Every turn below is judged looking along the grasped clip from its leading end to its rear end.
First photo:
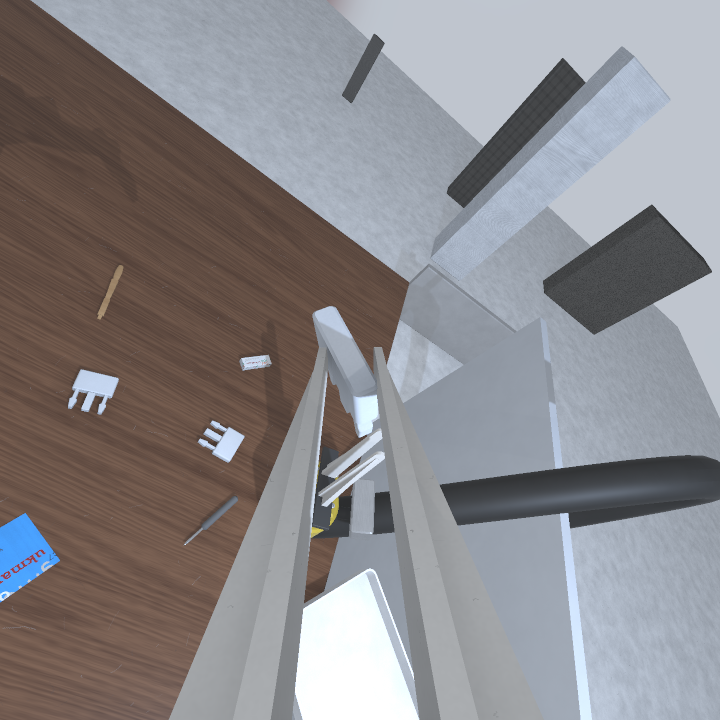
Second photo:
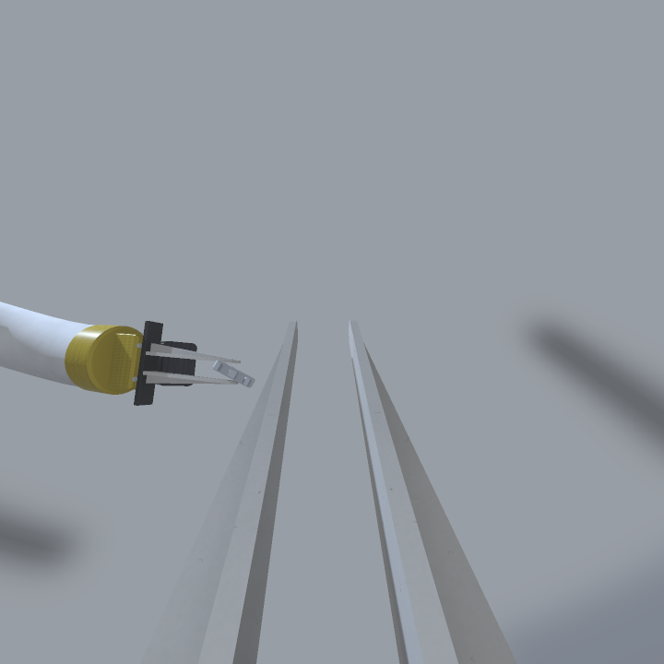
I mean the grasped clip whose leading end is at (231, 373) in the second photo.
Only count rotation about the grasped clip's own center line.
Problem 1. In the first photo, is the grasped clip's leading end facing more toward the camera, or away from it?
away
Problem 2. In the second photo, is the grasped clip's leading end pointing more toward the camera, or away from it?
toward
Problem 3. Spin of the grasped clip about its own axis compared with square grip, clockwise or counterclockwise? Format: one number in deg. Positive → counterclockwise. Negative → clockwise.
-23.4
